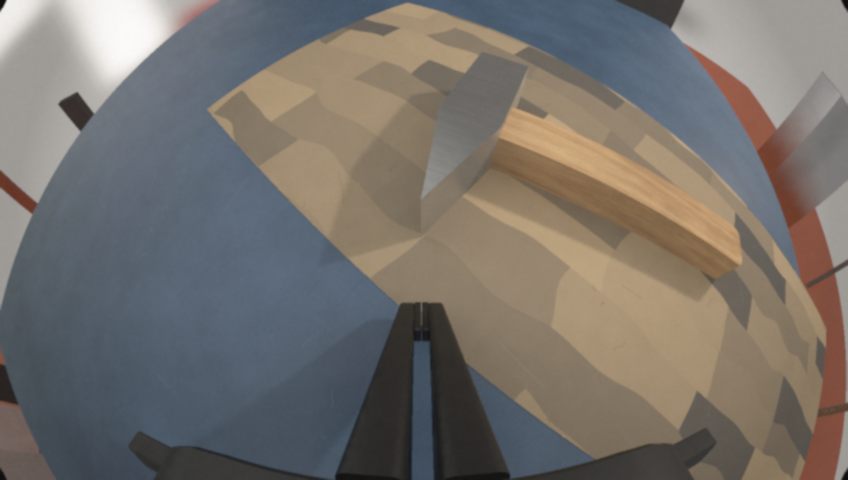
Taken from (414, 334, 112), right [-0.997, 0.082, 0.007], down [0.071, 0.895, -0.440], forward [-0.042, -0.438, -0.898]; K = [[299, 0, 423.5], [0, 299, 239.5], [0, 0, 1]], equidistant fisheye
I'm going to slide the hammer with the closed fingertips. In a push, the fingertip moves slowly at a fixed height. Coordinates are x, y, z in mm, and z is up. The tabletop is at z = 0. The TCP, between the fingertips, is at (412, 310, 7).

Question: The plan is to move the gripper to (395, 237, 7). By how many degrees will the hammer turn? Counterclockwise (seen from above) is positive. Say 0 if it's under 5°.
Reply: -24

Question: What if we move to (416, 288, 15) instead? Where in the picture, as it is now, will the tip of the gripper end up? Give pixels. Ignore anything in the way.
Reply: (408, 243)

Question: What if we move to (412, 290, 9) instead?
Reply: (417, 254)

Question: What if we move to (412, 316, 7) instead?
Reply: (423, 324)

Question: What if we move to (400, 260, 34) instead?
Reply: (446, 146)

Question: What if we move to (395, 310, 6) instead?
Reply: (468, 304)
